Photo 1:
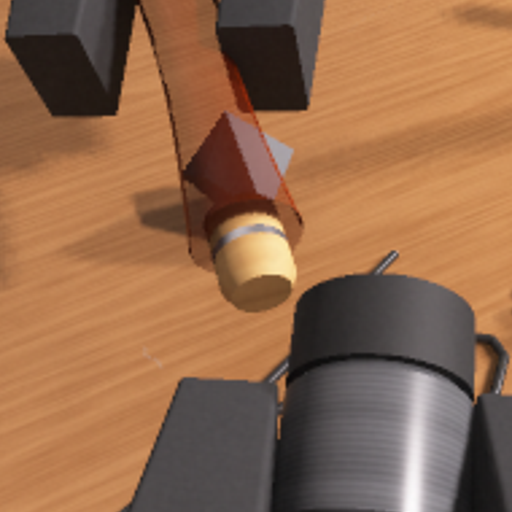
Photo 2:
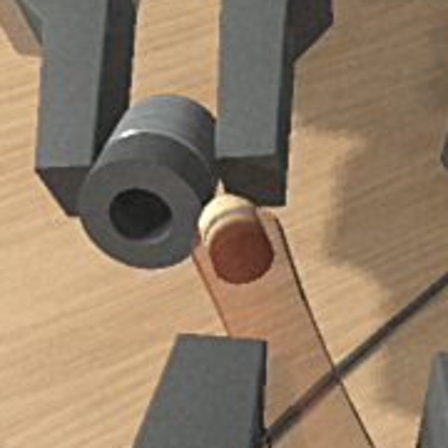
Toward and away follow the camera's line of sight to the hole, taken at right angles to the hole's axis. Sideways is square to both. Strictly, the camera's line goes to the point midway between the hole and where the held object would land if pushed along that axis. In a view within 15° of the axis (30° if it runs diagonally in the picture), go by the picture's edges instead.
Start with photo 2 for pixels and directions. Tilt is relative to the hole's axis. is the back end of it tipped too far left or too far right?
right
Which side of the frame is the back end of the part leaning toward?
Right
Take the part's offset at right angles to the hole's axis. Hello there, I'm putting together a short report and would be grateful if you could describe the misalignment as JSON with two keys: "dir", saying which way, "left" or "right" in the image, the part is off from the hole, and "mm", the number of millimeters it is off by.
{"dir": "right", "mm": 11.3}
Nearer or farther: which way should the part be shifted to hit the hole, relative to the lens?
Farther
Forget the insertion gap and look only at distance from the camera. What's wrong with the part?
Too close to the camera.
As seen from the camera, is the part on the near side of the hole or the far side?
near
